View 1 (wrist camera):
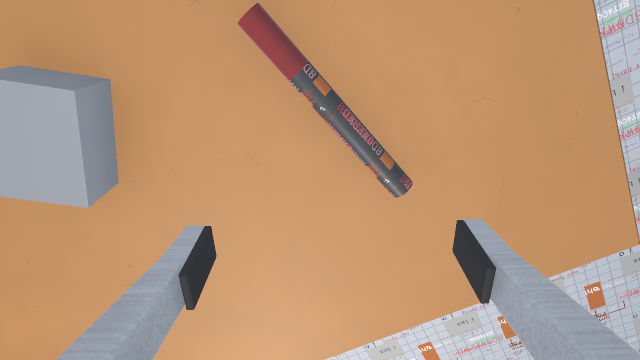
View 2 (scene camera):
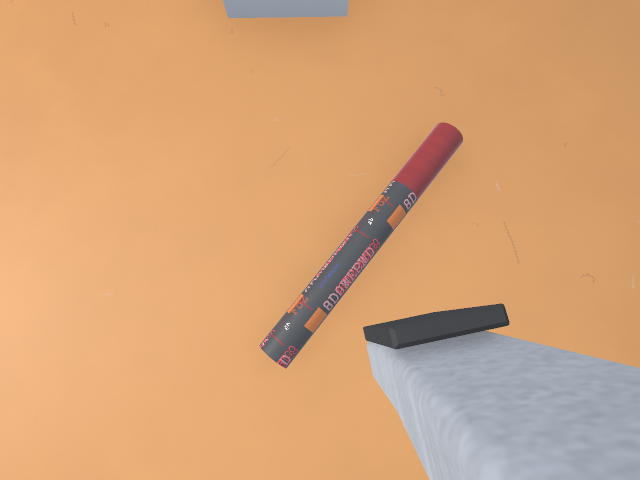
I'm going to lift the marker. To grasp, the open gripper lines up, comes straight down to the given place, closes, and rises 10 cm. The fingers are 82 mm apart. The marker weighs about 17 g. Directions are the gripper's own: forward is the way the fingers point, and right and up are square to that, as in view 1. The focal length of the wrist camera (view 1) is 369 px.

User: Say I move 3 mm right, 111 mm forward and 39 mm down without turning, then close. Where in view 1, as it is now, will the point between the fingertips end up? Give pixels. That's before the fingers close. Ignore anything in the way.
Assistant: (334, 193)

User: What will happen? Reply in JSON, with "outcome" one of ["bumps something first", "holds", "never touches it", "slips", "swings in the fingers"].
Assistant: {"outcome": "bumps something first"}

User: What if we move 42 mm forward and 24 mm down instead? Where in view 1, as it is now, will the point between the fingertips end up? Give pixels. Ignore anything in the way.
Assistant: (331, 231)

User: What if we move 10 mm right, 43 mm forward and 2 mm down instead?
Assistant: (352, 187)

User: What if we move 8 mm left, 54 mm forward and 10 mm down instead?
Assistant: (313, 194)

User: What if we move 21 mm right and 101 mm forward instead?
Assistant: (363, 141)
